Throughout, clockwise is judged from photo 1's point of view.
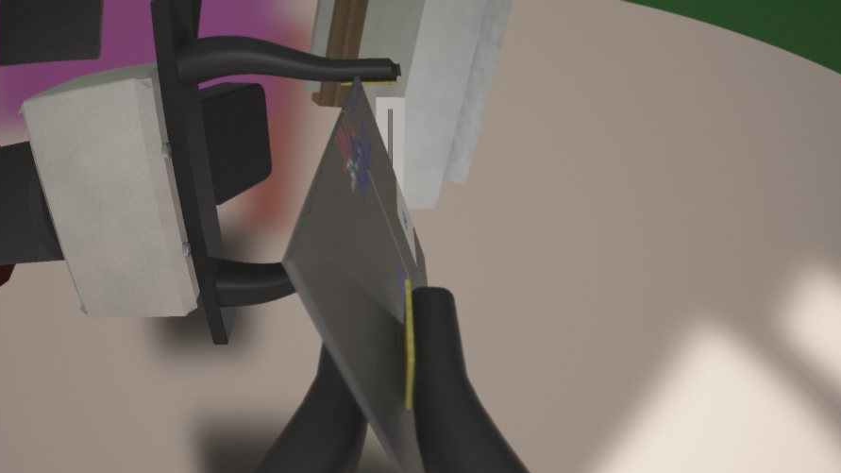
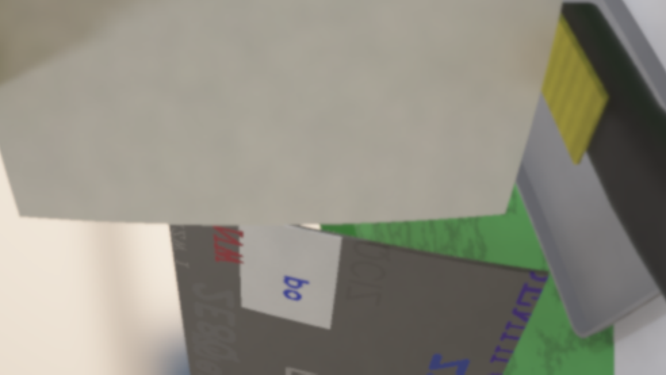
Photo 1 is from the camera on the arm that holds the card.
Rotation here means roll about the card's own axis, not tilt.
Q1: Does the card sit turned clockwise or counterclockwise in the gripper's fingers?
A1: counterclockwise

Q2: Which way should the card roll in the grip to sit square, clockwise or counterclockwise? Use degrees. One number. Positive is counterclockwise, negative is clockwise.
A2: -19
